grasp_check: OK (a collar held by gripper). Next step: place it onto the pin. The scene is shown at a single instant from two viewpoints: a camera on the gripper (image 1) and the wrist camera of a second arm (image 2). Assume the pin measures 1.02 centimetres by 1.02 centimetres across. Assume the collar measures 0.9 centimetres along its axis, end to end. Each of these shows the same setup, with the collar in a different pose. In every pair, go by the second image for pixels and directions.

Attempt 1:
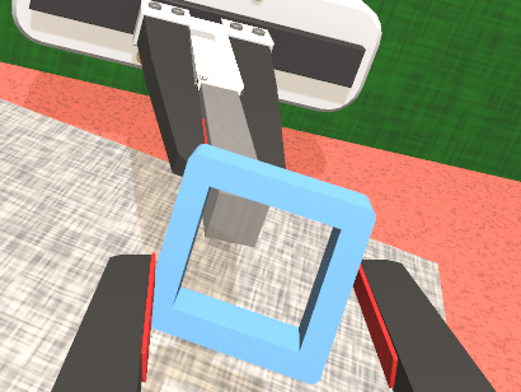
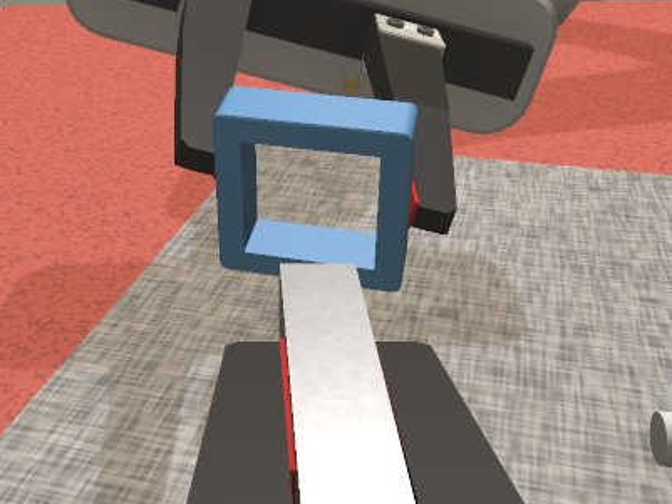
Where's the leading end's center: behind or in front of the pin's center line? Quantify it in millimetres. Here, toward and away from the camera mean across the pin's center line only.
5 mm in front
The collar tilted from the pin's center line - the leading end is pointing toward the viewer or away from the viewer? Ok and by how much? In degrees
9.6° away
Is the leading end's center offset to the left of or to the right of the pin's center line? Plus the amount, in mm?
1 mm right

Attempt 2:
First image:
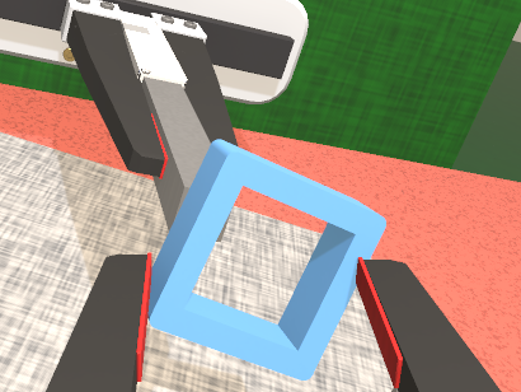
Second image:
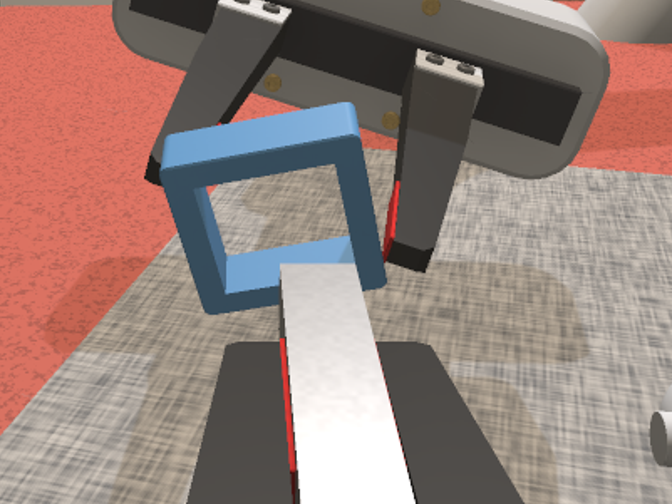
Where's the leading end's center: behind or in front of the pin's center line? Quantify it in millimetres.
3 mm in front
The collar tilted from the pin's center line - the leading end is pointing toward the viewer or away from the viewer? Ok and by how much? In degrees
12.8° away
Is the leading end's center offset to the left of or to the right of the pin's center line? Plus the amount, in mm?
4 mm left

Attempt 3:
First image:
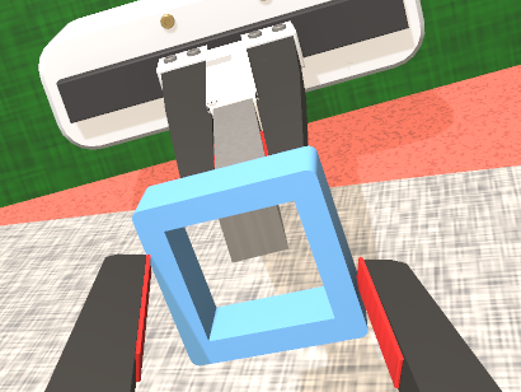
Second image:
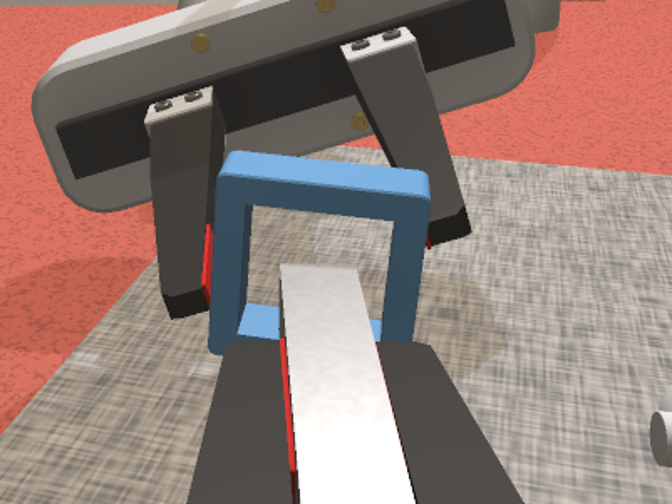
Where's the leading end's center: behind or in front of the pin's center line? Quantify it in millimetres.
0 mm
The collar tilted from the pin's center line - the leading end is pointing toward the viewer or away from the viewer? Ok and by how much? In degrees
1.6° toward
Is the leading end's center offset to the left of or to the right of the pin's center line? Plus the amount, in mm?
0 mm

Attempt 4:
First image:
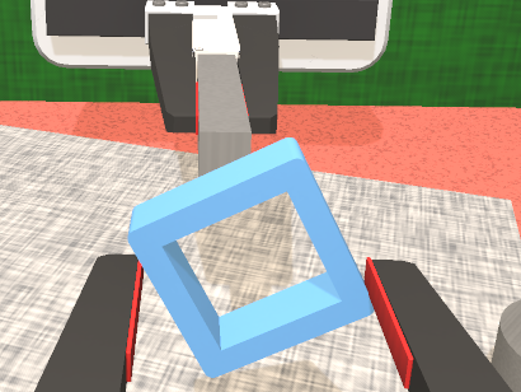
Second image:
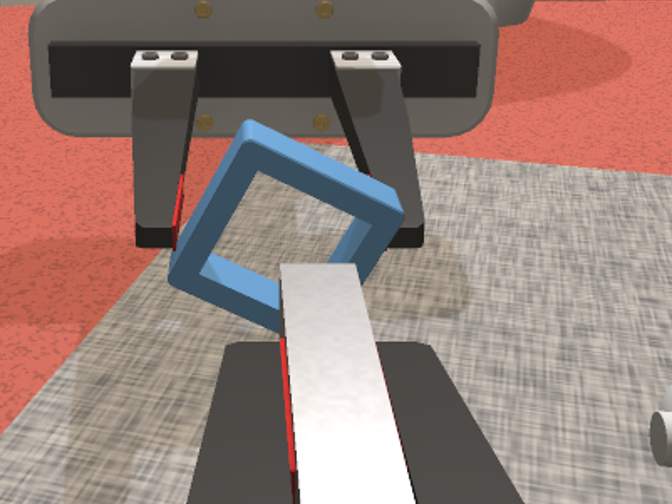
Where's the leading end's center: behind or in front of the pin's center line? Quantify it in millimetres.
5 mm behind
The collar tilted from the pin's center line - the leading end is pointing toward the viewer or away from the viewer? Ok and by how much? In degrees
1.2° away
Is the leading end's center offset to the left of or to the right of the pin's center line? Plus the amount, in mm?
4 mm left

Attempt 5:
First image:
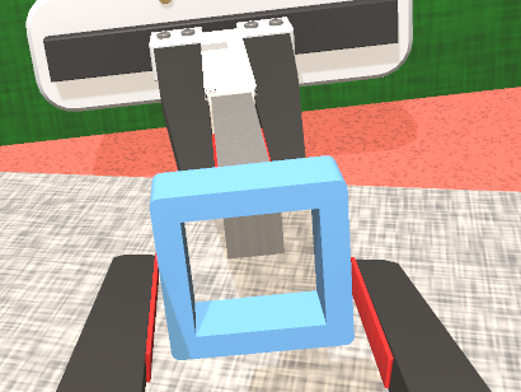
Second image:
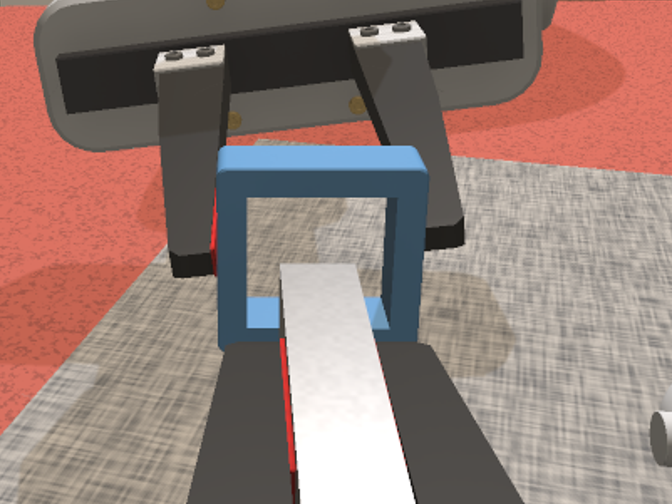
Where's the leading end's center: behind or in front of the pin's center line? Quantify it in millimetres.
1 mm in front
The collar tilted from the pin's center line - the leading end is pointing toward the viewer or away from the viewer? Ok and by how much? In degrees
0.0°
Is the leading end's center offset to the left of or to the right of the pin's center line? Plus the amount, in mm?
1 mm right

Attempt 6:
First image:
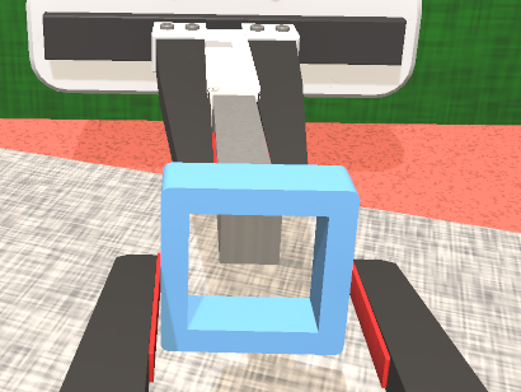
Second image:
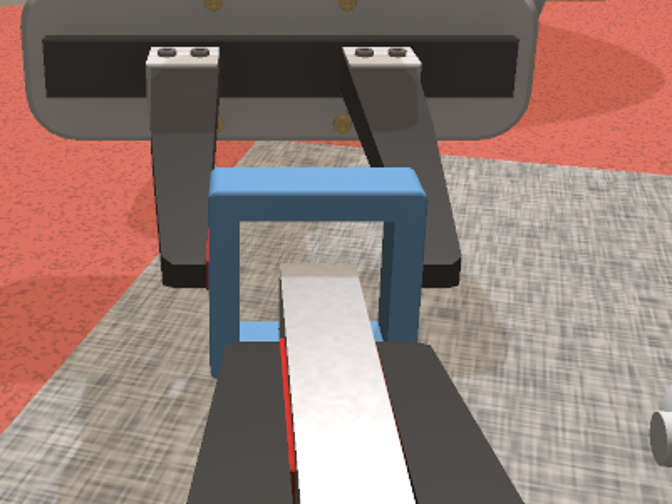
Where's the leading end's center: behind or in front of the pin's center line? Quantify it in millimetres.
0 mm
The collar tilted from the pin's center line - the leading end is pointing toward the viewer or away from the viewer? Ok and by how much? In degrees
0.0°
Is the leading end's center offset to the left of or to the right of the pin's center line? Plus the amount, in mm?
0 mm
